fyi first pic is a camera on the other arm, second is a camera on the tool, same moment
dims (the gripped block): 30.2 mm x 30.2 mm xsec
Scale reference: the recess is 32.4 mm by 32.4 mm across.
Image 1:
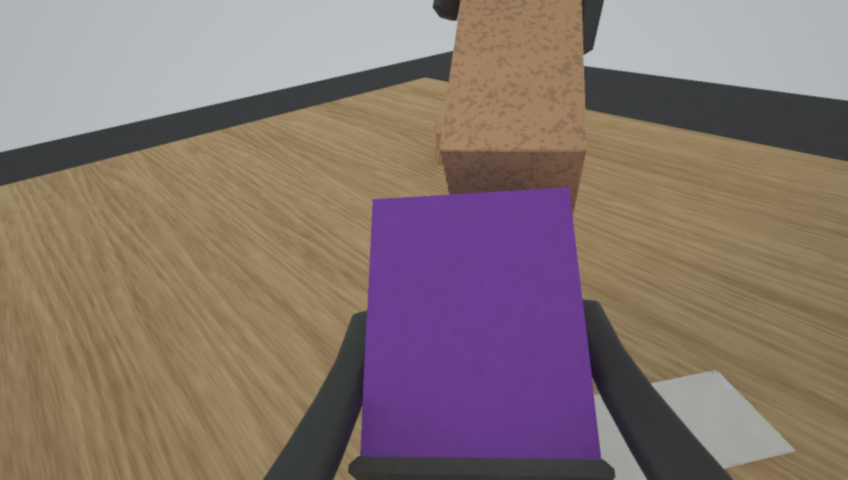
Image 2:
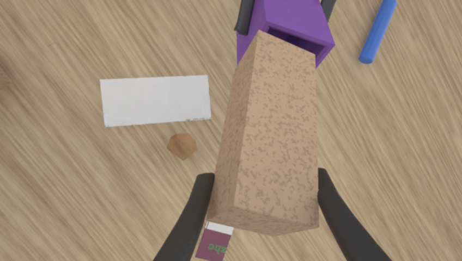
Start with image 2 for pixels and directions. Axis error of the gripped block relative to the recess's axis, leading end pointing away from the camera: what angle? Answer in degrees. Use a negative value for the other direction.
-2.3

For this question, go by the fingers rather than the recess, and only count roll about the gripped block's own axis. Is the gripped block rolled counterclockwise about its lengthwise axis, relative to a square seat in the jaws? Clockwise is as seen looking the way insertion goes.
no

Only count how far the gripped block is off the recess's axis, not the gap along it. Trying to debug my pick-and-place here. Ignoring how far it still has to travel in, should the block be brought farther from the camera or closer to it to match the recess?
Farther

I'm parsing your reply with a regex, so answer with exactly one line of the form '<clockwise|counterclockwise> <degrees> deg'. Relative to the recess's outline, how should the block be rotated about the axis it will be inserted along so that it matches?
counterclockwise 1.9 deg

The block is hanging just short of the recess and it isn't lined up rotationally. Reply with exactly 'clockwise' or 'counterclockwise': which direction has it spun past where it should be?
clockwise

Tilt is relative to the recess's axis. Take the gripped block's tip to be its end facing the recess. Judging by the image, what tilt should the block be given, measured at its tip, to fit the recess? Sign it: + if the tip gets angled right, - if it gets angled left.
-9.1°

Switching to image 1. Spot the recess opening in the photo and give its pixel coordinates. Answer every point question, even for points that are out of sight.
[472, 230]

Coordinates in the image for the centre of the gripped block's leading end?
[511, 191]

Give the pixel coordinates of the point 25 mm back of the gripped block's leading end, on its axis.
[515, 111]

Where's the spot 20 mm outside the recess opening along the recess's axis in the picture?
[470, 158]

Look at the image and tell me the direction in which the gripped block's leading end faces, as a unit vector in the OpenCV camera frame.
[-0.13, 0.88, -0.46]

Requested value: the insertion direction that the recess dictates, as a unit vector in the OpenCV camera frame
[0.00, 0.93, -0.37]

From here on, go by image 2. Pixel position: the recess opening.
[282, 62]

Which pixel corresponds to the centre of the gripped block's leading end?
[272, 62]

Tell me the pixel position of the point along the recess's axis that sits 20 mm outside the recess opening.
[287, 88]

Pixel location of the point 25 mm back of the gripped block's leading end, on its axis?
[268, 101]

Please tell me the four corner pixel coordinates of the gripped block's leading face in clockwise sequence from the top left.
[258, 29], [315, 54], [282, 89], [234, 70]

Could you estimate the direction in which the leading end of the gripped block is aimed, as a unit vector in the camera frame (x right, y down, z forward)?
[0.15, -0.85, 0.51]

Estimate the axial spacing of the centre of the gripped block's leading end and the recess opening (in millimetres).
8.0

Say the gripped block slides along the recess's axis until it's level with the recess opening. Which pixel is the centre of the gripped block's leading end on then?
[270, 52]

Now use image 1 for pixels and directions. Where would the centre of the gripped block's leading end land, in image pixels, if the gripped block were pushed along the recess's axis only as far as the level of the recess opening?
[513, 222]

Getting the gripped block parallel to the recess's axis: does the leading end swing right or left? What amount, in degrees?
6.1 degrees right
